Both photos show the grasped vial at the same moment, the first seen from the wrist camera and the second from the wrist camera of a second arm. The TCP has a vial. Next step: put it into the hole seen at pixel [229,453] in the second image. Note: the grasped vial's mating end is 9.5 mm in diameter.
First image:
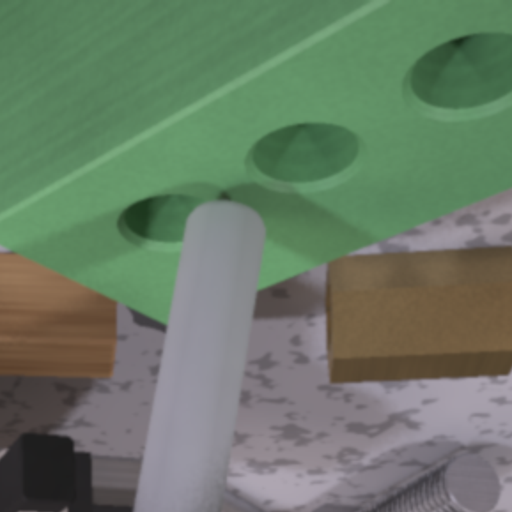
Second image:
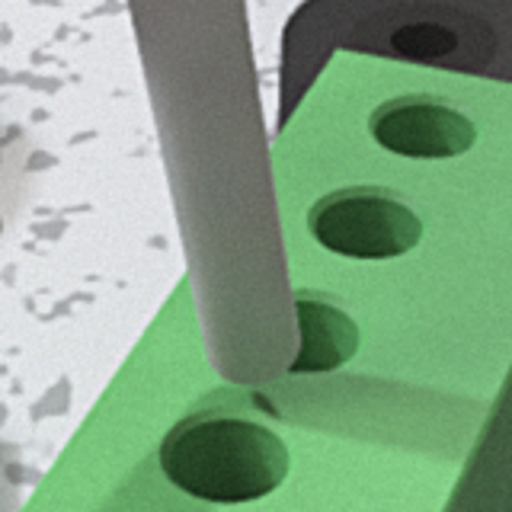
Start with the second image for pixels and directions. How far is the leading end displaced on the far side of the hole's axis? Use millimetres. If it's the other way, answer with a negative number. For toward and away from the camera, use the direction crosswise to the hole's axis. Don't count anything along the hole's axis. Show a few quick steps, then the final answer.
The second image: leading end at (254, 354), hole at (229, 453)
The first image: leading end at (227, 221), hole at (171, 224)
Let g be the gap along the axis, d the offset away from the second image's camera, and s the offset to the right in the second image
s ≈ 2.3 mm
In the second image it looks 10.0 mm out along the axis: 0.72 g + 0.69 d - 0.01 s = 10.0
In the first image it looks -0.3 mm out along the axis: 0.86 g - 0.45 d + 0.23 s = -0.3
Solving: g = 4.3 mm, d = 10.0 mm
=> 10.0

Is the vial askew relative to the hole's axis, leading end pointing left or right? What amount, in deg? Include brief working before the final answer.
Leading end at (254, 354)
30 mm back along its center line: (206, 104)
If it were straight, that would be at (262, 88)
The difference has a component of 55.5 px left
At about 11.5 px/mm, that's 55.5 / 11.5 = 4.8 mm
Its tail end leans asin(4.8 / 30) = 9° that way, so its leading end points right
=> Right, 9 deg

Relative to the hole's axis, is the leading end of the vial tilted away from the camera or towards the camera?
Away
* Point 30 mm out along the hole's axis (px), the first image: (173, 446)
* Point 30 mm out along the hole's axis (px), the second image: (233, 198)
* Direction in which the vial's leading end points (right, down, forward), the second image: [0.22, 0.59, 0.78]
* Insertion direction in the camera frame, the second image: [0.05, 0.64, 0.76]
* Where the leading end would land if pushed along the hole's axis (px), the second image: (253, 387)
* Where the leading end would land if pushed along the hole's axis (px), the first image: (226, 189)

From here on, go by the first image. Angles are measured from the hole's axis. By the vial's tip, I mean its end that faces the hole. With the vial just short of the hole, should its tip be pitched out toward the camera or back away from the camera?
Out toward the camera
